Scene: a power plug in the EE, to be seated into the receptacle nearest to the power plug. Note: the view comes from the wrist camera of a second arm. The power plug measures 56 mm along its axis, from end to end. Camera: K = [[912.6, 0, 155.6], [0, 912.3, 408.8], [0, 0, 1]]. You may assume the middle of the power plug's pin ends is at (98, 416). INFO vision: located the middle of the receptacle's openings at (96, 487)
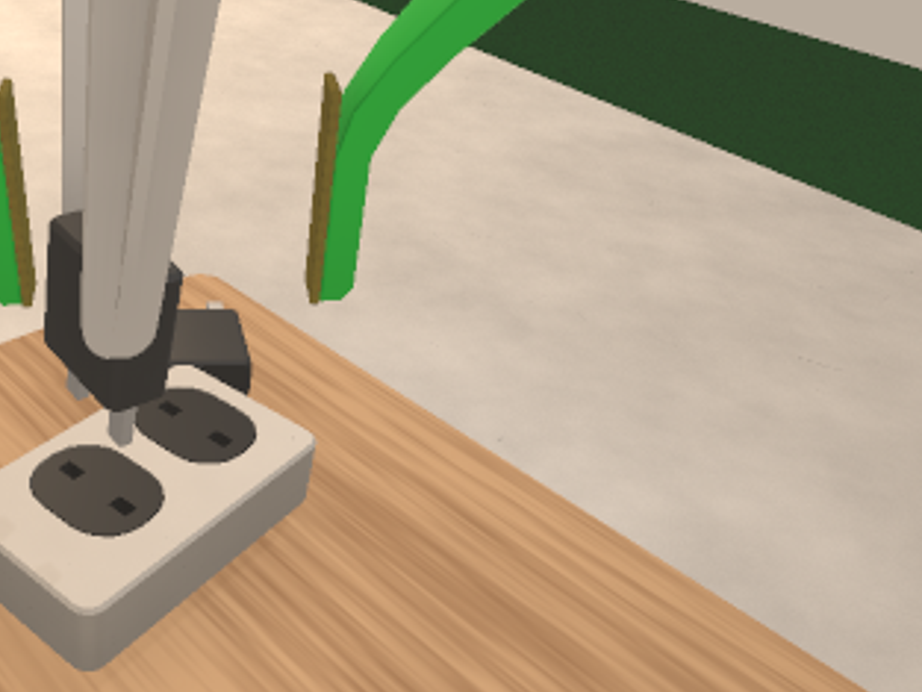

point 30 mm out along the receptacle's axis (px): (96, 408)
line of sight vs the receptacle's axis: 47.1°
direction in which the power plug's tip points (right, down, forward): [-0.11, 0.75, 0.65]
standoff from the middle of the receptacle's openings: 27 mm
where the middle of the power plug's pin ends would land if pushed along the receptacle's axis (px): (97, 487)
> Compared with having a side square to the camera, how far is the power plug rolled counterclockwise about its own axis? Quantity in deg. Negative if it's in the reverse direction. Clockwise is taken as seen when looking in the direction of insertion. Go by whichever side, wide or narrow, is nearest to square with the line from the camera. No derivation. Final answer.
35.8
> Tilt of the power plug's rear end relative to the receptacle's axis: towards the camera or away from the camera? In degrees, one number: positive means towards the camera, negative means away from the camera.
3.1
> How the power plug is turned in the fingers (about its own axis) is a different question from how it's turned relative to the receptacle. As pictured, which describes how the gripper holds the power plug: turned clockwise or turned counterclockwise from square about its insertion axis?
It's held turned counterclockwise from square.
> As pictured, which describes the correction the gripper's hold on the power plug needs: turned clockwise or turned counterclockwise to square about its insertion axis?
It needs to be turned clockwise.
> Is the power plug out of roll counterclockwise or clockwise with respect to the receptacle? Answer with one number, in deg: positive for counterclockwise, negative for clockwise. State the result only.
-11.7
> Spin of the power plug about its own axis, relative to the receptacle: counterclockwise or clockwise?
clockwise
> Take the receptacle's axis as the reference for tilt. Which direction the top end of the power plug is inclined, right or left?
It is inclined to the right.
